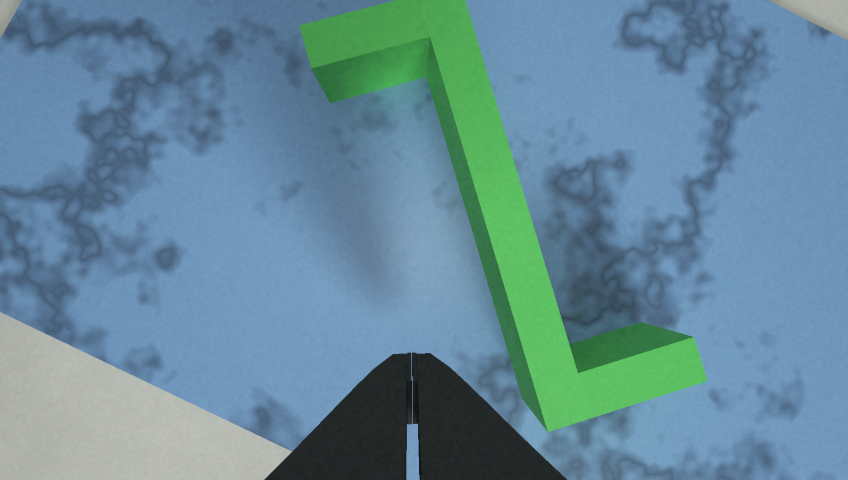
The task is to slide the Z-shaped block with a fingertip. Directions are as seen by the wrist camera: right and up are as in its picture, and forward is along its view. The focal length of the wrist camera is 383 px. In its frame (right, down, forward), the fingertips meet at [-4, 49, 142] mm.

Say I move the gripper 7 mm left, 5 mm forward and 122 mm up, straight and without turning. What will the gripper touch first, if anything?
The Z-shaped block

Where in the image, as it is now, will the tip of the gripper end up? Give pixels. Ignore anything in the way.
[393, 49]

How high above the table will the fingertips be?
18 mm
